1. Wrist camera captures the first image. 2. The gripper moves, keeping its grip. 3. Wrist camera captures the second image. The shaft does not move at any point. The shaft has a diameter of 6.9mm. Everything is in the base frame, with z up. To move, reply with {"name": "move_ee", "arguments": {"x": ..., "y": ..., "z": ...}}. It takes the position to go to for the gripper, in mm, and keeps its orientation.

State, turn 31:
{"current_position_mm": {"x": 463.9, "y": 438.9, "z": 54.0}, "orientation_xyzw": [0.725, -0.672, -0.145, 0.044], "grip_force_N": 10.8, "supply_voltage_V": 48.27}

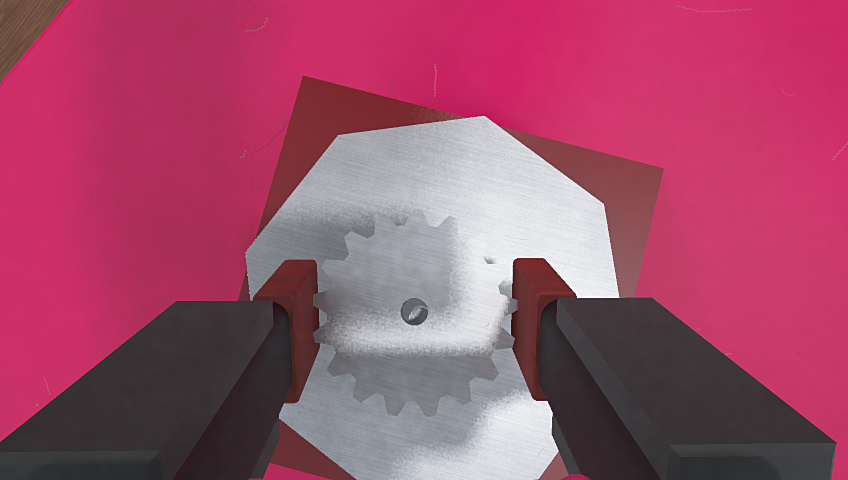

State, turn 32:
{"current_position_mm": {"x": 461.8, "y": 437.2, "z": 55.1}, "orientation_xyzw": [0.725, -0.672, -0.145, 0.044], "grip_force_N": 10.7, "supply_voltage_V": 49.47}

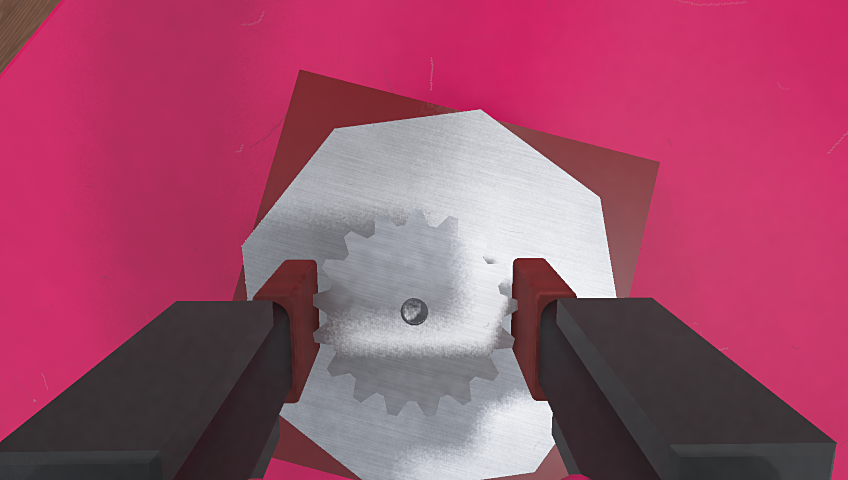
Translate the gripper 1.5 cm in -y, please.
{"name": "move_ee", "arguments": {"x": 461.8, "y": 422.2, "z": 55.1}}
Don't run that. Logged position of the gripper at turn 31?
{"x": 463.9, "y": 438.9, "z": 54.0}
